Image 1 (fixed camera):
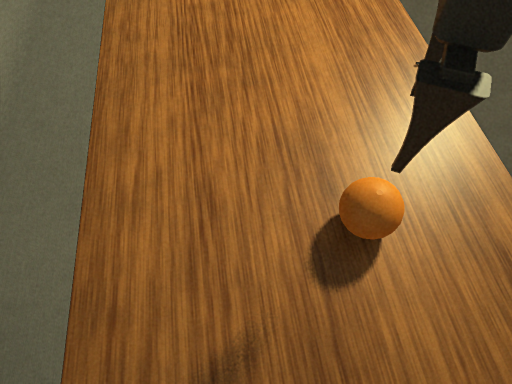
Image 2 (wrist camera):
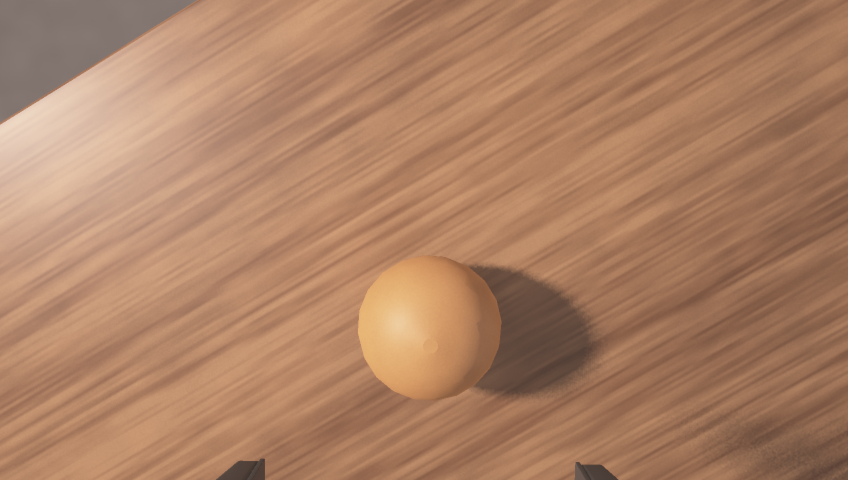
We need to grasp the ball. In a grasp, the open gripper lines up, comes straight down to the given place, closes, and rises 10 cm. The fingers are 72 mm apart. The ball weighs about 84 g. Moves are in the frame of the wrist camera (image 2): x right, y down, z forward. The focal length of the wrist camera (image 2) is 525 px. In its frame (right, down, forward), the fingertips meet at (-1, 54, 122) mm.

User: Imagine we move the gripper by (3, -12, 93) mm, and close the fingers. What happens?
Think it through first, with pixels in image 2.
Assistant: Open fingertips: (340, 342) and (516, 344)
Their height above the table: 57 mm
Way in: clear.
The fingers overlap it by 8 mm from their tips.
They meet a corner or a slope.
That's too steep for friction to hold.
Answer: It slips out of the fingers as they lift.

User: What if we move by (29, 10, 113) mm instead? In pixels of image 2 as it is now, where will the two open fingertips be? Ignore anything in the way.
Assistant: (407, 382) and (567, 383)

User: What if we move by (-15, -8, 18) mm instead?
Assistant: (229, 411) and (499, 414)

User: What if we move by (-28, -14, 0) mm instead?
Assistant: (143, 409) and (452, 413)
